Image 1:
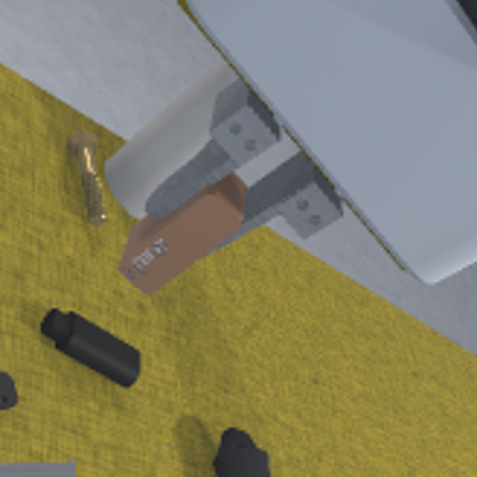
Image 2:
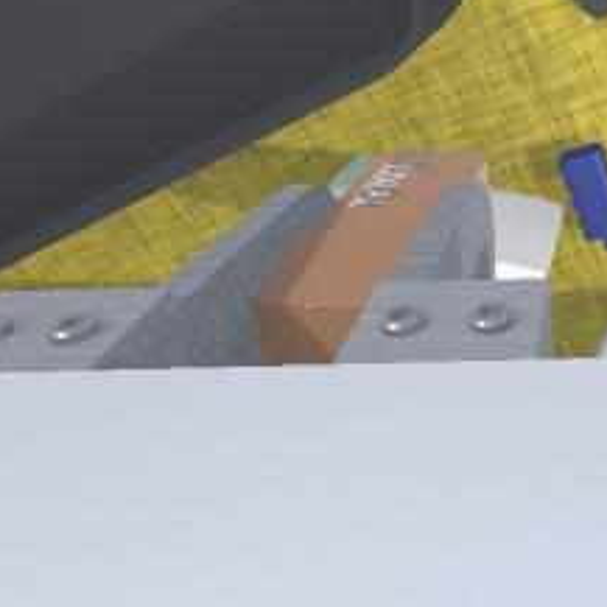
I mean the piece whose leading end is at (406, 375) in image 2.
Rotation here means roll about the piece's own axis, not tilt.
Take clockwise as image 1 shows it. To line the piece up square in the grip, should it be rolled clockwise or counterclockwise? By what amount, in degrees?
4 degrees clockwise
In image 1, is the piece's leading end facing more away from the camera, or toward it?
Toward
